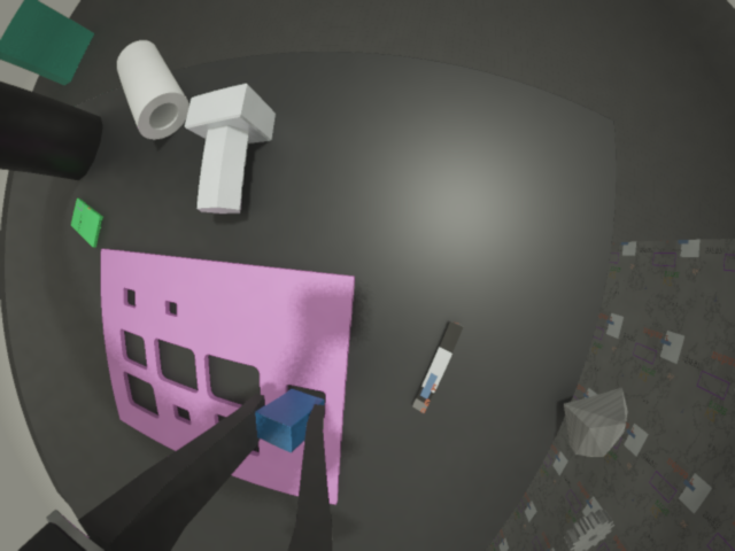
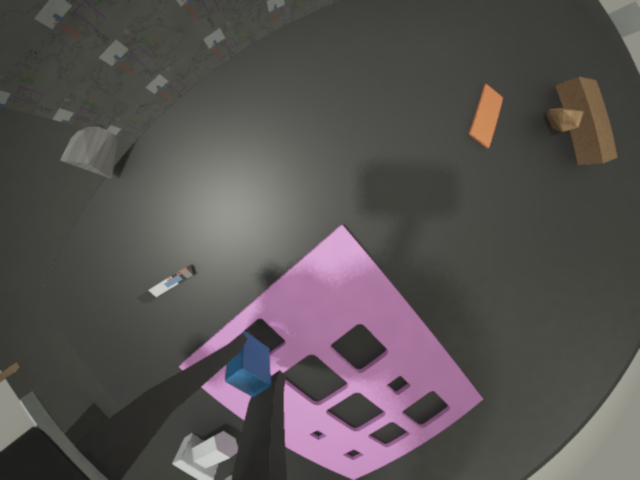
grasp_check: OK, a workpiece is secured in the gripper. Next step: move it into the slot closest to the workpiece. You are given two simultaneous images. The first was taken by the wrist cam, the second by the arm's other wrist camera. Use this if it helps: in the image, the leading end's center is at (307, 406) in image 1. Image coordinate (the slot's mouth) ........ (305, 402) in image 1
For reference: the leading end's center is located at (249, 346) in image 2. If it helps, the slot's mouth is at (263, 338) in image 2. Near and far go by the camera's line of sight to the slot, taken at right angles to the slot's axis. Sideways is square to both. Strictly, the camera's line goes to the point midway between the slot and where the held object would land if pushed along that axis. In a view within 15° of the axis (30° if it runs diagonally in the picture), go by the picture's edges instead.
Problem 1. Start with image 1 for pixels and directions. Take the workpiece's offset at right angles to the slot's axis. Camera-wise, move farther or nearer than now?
Farther

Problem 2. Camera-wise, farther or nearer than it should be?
Nearer

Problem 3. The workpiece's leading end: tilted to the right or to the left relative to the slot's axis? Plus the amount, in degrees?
Right, 12.2°

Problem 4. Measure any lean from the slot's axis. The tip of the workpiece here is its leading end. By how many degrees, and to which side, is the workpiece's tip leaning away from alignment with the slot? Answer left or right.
12.2 degrees, right

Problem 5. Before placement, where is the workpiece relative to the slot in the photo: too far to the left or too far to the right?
It's too far to the right.
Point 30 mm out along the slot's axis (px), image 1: (286, 429)
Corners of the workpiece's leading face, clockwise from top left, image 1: (291, 388), (324, 399), (323, 423), (291, 412)
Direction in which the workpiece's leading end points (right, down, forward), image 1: [0.34, -0.05, 0.94]
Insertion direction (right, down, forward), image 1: [0.10, -0.07, 0.99]
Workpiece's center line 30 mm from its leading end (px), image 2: (248, 383)
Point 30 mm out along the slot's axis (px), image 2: (254, 364)
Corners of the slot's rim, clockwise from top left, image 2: (240, 333), (260, 316), (287, 342), (266, 357)
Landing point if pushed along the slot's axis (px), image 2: (253, 337)
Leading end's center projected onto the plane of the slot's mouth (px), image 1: (313, 396)
